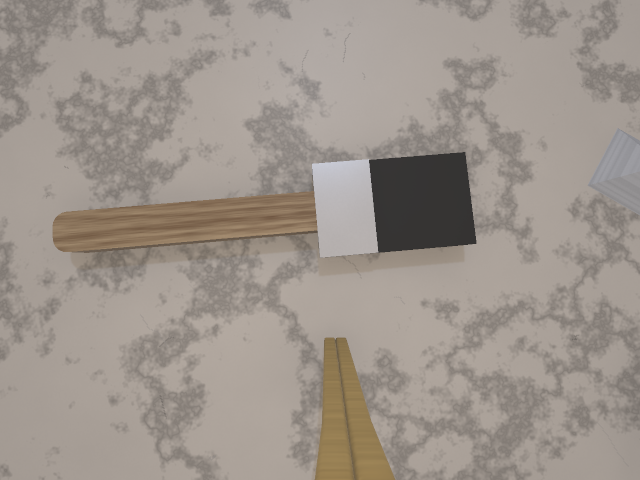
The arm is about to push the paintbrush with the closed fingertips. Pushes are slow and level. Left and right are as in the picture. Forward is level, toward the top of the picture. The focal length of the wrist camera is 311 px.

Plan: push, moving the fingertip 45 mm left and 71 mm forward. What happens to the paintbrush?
It slides, and turns clockwise by about 20° (seen from above).
